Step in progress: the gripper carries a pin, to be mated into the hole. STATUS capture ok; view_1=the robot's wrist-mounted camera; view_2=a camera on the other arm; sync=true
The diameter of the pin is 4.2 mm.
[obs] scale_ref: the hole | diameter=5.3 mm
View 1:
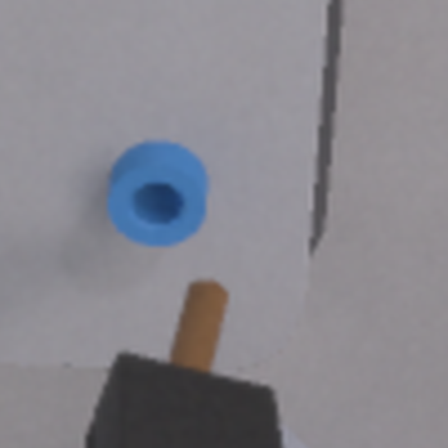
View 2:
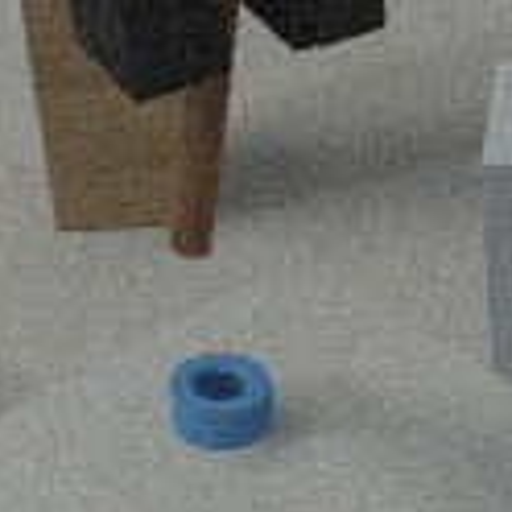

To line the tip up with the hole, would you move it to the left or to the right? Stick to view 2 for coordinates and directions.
Right
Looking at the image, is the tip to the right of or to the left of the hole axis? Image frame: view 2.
Left
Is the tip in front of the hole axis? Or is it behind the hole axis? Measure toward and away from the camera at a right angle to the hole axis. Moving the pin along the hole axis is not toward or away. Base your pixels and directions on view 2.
Behind
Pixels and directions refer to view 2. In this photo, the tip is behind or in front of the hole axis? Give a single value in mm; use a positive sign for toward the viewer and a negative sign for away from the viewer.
-5.3
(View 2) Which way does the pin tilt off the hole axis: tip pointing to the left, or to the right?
Left
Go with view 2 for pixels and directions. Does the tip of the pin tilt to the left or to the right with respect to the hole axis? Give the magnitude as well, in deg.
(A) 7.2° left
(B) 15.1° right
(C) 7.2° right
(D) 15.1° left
A
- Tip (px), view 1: (207,295)
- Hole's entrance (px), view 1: (156,206)
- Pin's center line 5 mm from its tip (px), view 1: (198,329)
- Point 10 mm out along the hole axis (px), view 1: (151,264)
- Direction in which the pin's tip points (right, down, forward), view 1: [0.23, -0.58, 0.78]
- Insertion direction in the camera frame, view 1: [0.10, -0.54, 0.83]
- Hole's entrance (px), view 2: (220,381)
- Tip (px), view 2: (190,245)
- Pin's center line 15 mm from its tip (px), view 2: (204,115)
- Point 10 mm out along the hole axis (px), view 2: (217,296)
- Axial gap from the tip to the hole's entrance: 12.5 mm
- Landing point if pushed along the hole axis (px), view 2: (195,351)
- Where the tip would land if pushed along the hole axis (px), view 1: (210,222)
